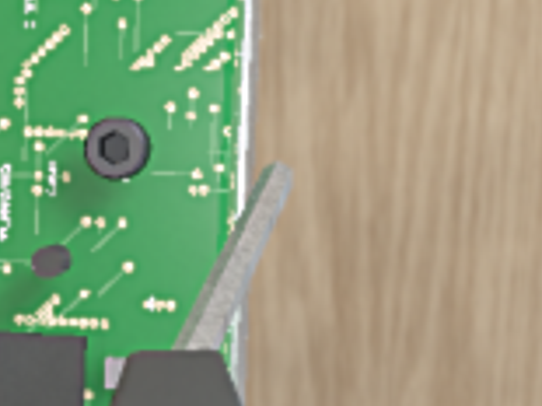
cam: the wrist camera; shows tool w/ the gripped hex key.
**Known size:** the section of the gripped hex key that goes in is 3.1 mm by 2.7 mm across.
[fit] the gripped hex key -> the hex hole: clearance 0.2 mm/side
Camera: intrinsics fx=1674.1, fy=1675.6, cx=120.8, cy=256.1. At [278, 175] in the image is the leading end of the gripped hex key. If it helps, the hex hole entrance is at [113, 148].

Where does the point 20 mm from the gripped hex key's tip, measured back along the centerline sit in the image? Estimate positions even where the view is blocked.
[235, 265]
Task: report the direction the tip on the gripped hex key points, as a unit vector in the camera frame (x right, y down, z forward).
[0.25, -0.40, 0.88]
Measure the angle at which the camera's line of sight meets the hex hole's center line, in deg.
9.4
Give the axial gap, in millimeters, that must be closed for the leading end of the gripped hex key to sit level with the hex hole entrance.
Can't tell exactly from nearly end-on: about 7 to 25 mm. A look from the side would settle it.
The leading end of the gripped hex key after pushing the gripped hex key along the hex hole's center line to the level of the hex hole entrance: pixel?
[291, 172]
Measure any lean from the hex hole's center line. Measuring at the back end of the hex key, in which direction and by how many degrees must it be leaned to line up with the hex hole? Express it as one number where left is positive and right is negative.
-6.0°
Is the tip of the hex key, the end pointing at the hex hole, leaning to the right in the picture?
Yes
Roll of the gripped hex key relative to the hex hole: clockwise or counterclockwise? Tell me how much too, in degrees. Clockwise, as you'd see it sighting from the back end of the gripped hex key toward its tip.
Unclear from this view: probably between 13.0 deg clockwise and 16.0 deg counterclockwise. I'd look again from closer, or from another side.
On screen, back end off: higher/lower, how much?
Lower, 20.0°
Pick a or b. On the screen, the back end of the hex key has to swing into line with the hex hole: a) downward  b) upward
b
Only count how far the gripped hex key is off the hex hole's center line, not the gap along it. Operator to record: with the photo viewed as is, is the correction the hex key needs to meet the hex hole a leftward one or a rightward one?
Leftward
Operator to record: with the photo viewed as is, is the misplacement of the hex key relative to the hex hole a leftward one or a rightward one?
Rightward
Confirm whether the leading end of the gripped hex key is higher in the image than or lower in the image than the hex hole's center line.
lower
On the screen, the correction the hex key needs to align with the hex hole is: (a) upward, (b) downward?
(a) upward
